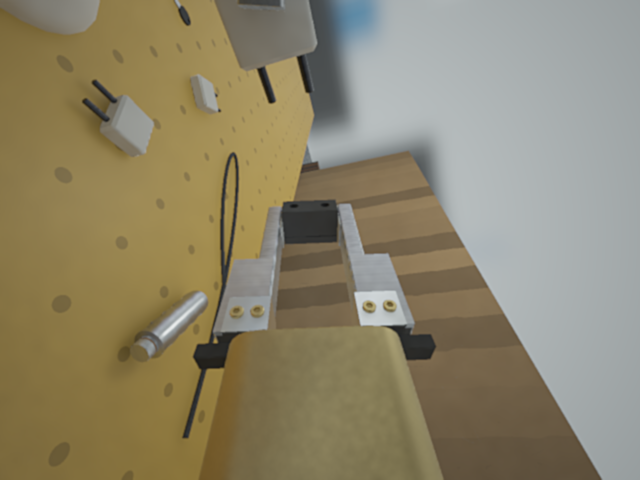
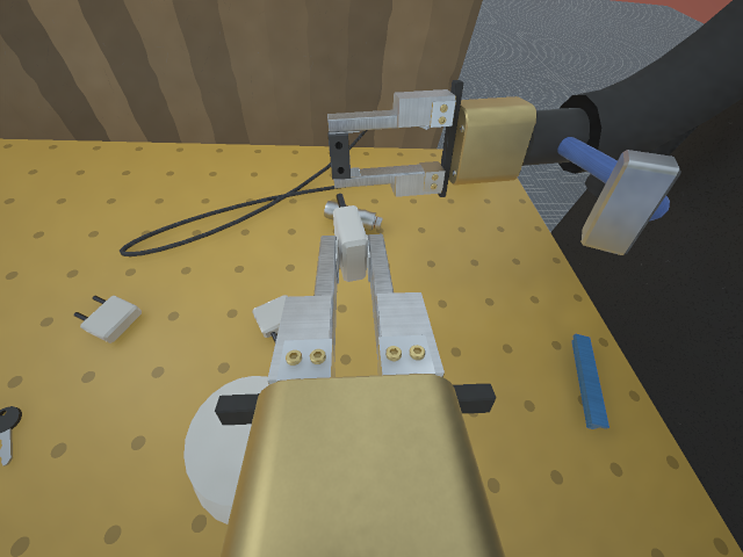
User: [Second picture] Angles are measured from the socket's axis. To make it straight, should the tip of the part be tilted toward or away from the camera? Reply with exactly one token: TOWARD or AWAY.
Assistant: AWAY
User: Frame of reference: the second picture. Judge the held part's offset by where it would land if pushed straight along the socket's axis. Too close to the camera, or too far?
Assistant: Too far.
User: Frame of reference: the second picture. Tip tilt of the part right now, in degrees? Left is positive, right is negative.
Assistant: +12°
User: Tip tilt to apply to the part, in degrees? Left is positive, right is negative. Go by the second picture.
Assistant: -12°
